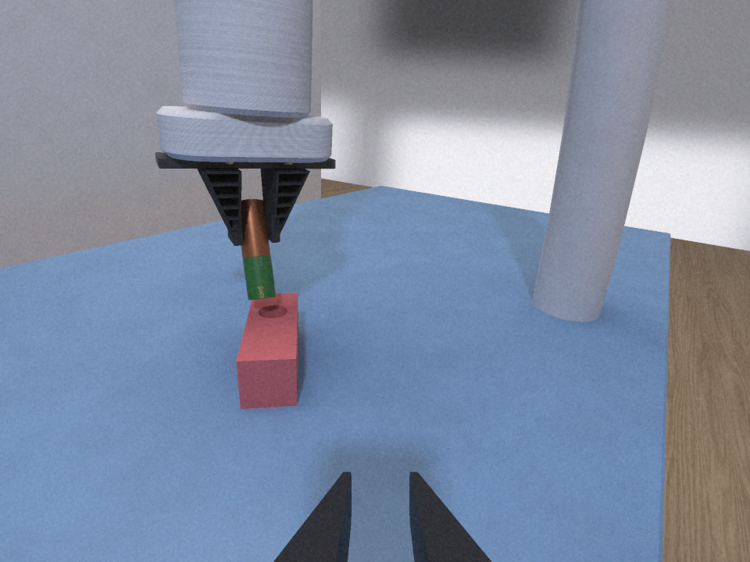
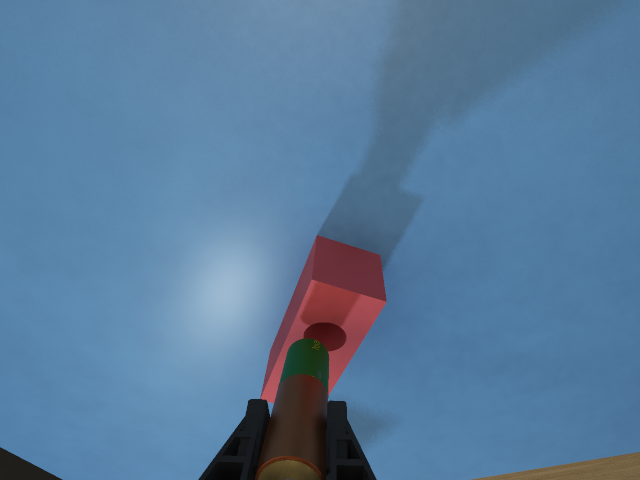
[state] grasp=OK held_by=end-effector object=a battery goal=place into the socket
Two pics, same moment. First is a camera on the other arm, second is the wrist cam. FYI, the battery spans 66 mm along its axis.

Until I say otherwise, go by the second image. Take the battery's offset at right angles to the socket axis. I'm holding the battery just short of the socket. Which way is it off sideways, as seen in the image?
Left.

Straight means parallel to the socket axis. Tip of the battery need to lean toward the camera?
Yes

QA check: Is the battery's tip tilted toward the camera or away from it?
The tip is tilted 23° away from the camera.

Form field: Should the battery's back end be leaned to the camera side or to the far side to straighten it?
The back end should be leaned 23° to the far side.
